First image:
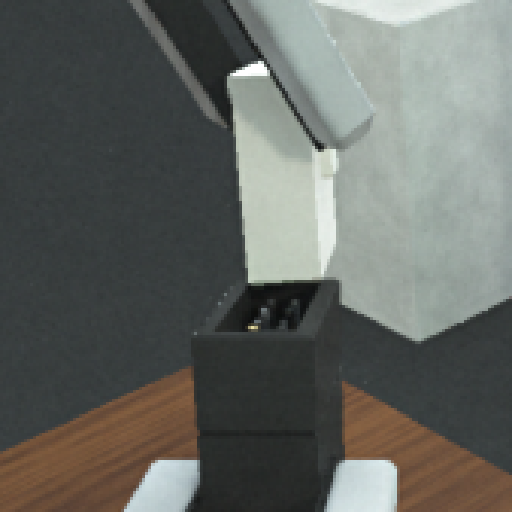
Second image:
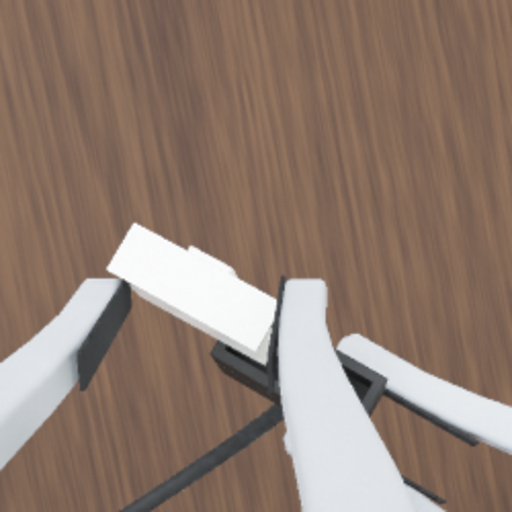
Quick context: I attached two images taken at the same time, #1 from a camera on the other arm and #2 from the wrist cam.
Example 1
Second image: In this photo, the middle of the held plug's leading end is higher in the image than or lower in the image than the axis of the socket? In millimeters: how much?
Higher, 10.2 mm
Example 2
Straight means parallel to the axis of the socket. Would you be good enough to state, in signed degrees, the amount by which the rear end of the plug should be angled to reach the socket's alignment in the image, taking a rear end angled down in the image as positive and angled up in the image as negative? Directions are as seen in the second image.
-2°
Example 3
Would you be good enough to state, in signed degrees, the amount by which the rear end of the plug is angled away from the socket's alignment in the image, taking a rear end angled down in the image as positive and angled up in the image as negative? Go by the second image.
+2°
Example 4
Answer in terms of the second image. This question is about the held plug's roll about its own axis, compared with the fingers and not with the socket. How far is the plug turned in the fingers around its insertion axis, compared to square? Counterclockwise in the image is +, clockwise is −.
-29°
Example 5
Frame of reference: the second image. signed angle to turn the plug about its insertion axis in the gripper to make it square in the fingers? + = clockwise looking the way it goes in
-29°
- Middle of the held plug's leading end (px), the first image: (296, 262)
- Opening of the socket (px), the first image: (271, 304)
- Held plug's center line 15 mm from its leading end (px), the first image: (286, 137)
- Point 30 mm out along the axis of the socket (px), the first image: (258, 21)
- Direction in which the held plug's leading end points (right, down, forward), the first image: [0.06, 0.93, 0.37]
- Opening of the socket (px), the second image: (298, 365)
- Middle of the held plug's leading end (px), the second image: (213, 311)
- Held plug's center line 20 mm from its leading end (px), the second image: (197, 289)
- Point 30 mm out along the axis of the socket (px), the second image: (291, 334)
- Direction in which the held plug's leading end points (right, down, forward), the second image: [0.05, 0.14, 0.99]
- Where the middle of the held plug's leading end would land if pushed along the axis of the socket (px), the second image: (214, 313)
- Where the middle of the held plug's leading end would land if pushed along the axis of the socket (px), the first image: (296, 274)
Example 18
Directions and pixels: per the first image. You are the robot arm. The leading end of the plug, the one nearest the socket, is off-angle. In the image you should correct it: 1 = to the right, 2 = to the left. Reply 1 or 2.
2
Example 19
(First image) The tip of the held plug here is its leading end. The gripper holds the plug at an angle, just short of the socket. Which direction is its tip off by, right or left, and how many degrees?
Right, 2 degrees
